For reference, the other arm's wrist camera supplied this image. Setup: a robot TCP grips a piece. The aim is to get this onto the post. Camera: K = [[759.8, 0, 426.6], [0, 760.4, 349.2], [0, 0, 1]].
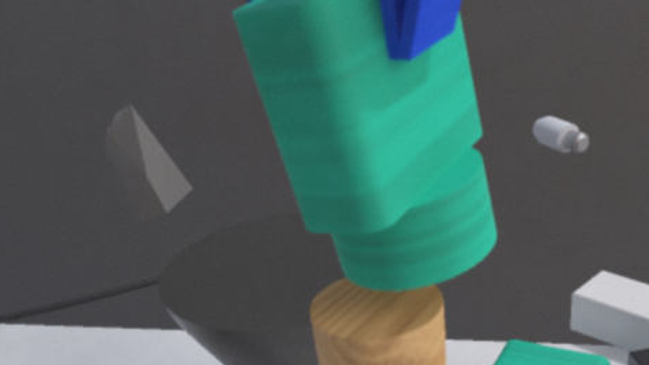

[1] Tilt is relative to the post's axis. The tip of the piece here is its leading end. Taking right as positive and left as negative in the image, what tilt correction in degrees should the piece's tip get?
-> -9°

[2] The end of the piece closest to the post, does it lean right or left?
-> It leans right.

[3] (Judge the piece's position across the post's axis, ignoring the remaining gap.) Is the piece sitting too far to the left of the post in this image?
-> No

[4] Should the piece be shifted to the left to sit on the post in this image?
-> Yes

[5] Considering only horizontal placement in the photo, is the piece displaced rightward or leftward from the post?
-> It's displaced rightward.

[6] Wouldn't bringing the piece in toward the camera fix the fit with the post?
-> Yes

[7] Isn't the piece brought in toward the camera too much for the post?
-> No
